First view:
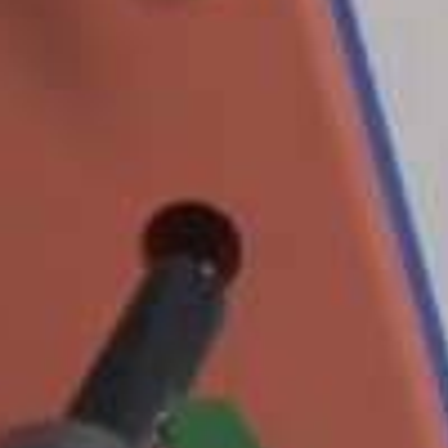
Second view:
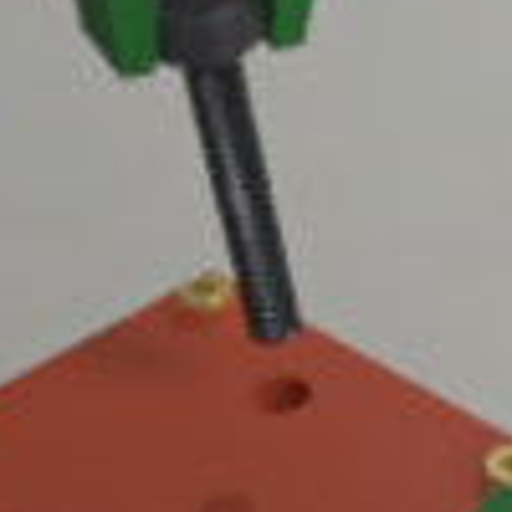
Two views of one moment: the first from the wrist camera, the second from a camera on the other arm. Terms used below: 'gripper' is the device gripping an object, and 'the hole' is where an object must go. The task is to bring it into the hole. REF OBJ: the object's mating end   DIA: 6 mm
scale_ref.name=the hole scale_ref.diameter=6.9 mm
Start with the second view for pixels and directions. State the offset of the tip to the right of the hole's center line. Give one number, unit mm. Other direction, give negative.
+0.4
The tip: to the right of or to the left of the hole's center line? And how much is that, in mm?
right, 0.4 mm
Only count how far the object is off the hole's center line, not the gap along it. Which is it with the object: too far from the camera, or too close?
Too close to the camera, 1.0 mm.
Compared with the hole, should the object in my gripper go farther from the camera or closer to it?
It should go farther from the camera.
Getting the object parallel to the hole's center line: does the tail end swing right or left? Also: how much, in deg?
right, 4.3°
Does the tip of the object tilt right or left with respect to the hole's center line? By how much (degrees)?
right, 4.3°
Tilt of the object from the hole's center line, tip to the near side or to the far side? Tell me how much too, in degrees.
far side, 6.5°
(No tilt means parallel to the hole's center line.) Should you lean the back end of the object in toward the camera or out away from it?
away
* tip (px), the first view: [183, 300]
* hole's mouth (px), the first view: [190, 251]
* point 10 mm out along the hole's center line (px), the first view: [182, 286]
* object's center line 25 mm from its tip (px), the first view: [110, 436]
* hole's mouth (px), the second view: [280, 394]
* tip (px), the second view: [275, 328]
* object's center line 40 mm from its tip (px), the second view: [200, 17]
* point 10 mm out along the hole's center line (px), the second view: [270, 320]
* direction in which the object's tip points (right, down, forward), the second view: [0.03, 0.76, 0.65]
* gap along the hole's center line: 9.6 mm
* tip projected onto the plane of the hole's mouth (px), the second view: [284, 399]
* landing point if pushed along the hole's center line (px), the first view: [191, 267]
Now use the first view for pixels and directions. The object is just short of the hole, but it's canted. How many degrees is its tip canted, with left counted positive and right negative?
-6.3°
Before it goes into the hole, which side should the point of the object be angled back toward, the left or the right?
It should be angled back toward the left.
